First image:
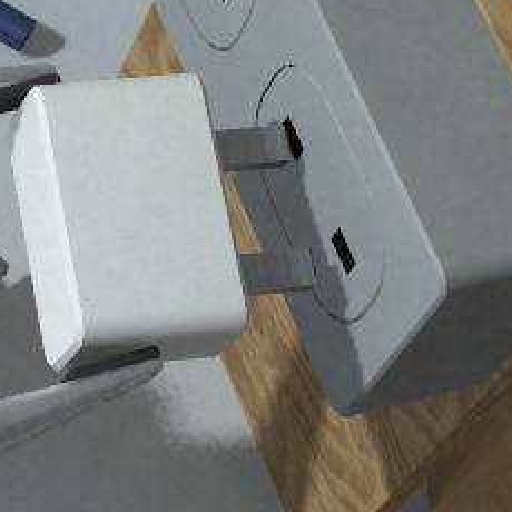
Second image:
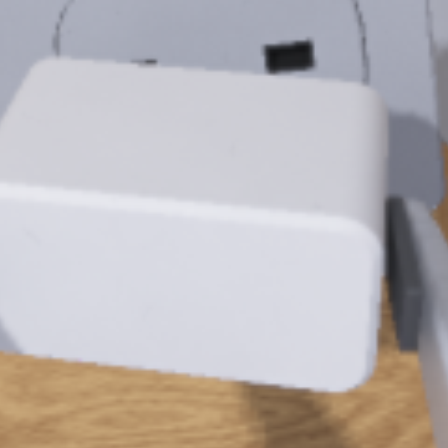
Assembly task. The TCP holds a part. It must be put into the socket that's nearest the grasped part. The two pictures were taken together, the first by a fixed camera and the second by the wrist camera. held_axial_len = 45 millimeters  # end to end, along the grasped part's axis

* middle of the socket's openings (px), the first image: (317,194)
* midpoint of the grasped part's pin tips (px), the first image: (299,207)
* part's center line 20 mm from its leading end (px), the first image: (183,216)
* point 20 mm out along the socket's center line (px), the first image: (208,219)
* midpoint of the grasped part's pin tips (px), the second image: (221,82)
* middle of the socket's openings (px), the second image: (211,67)
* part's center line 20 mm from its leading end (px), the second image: (198,163)
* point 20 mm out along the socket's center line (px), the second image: (212,142)
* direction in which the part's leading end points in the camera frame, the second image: [0.17, -0.38, 0.91]
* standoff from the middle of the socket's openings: 3.8 mm
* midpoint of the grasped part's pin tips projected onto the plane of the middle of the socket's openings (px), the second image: (221,69)
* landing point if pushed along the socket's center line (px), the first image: (319,202)
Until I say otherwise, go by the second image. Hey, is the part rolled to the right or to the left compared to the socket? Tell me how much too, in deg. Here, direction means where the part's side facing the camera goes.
right, 8.6°
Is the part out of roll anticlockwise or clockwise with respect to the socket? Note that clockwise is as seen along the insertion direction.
clockwise
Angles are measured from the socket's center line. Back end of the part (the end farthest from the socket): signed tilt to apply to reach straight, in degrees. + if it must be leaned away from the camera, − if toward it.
-1.6°
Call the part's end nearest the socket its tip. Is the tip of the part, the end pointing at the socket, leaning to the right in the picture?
Yes
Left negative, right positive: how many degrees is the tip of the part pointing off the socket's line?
8.7°
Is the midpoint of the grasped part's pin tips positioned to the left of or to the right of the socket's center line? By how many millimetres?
right, 1.4 mm
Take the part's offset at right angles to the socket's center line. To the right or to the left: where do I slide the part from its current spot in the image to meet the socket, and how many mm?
To the left, 1.4 mm
